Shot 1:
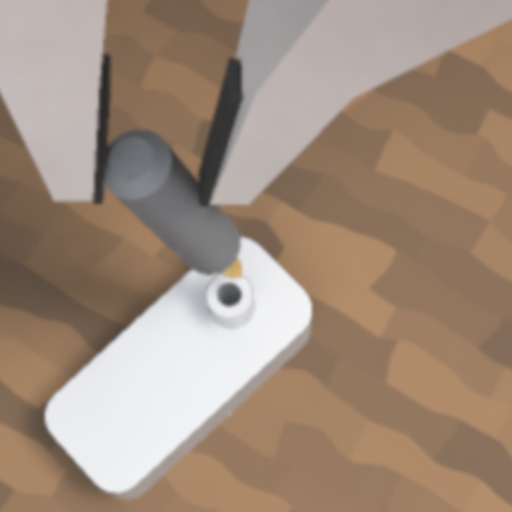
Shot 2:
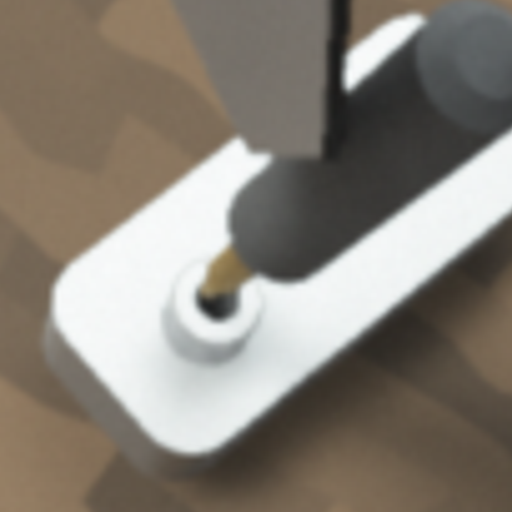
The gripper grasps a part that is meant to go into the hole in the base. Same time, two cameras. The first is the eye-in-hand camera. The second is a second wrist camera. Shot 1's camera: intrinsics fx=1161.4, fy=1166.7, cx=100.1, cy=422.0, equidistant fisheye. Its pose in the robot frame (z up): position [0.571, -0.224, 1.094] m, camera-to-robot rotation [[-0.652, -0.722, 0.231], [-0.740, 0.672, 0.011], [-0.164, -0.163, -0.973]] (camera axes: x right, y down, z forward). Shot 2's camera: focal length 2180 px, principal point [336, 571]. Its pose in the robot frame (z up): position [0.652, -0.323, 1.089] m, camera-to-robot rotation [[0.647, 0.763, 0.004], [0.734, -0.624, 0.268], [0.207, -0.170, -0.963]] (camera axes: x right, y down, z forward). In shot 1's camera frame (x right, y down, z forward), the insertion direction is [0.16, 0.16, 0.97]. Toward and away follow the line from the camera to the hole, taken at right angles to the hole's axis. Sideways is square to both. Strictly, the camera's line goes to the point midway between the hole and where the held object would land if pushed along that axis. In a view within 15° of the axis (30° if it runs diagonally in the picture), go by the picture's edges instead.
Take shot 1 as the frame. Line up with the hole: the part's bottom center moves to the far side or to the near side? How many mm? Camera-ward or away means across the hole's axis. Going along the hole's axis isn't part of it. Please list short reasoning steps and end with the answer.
Shot 1: bottom at [240, 276], hole at [229, 294]
Shot 2: bottom at [203, 291], hole at [217, 299]
Let g be the gap along the axis, d the offset away from shot 1's camera, and s the offset to the right in shot 1
s ≈ 2.6 mm
In shot 1 it looks 2.8 mm out along the axis: 0.28 g + 0.96 d - 0.02 s = 2.8
In shot 2 it looks 0.0 mm out along the axis: 0.33 g - 0.77 d - 0.54 s = 0.0
Solving: g = 6.7 mm, d = 1.0 mm
=> 1.0 mm to the near side
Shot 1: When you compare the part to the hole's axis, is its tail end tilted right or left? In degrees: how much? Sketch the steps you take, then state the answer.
Bottom at [240, 276]
50 mm back along its center line: [156, 186]
If it were straight, that would be at [223, 178]
The difference has a component of 67.5 px left
At about 6.86 px/mm, that's 67.5 / 6.86 = 9.8 mm
Its tail end leans asin(9.8 / 50) = 11° that way, so its bottom points right
=> 11° left
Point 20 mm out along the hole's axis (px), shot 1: [222, 263]
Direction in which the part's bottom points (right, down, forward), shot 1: [0.36, 0.15, 0.92]
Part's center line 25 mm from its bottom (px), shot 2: [301, 211]
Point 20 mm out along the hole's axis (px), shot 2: [251, 236]
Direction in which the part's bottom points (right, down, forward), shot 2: [-0.40, 0.16, 0.90]
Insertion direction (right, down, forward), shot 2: [-0.21, 0.17, 0.96]
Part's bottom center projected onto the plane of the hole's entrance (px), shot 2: [193, 311]
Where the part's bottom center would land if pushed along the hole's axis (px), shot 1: [241, 287]
